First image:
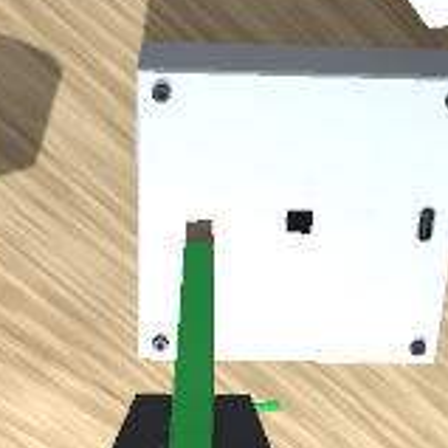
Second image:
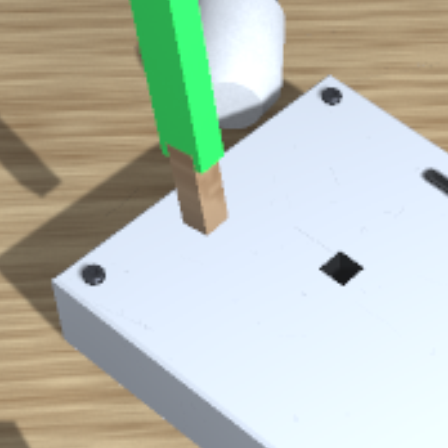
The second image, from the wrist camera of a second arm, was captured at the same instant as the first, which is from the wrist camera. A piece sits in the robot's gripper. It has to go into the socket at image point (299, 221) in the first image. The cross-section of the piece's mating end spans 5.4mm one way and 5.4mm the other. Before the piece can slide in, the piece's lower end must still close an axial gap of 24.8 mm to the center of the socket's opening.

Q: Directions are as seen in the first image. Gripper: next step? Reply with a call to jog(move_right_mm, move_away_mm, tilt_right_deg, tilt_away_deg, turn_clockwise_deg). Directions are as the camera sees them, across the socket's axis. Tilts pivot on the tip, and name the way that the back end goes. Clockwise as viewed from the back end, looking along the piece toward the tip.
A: jog(22.1, 13.5, 0, 6, 4)

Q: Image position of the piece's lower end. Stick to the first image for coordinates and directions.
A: (200, 231)

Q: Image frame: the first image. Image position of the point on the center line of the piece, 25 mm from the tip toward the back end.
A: (198, 285)

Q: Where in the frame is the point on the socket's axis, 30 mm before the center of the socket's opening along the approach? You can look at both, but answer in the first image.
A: (311, 291)

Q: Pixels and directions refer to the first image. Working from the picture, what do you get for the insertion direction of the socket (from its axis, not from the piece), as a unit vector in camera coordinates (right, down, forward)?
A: [-0.02, -0.43, 0.90]

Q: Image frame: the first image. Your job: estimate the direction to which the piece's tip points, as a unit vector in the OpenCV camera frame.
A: [-0.02, -0.32, 0.95]

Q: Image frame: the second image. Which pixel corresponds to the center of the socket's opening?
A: (341, 268)

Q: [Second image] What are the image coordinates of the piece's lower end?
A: (205, 220)

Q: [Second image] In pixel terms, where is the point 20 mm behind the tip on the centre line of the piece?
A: (188, 131)

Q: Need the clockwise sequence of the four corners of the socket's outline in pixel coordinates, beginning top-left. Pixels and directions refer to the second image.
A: (318, 268), (340, 250), (364, 267), (342, 286)

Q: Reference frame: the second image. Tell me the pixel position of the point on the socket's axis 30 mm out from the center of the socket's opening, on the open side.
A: (346, 159)

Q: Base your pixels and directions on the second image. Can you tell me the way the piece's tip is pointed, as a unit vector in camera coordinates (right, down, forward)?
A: [-0.01, 0.63, 0.78]

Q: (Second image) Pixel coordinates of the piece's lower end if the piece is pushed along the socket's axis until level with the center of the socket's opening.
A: (212, 309)

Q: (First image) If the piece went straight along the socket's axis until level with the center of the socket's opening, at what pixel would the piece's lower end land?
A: (201, 179)

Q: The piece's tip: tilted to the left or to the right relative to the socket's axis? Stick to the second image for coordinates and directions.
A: Right

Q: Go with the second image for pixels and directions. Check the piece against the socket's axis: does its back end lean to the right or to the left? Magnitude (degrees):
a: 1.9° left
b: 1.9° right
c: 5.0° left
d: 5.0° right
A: c
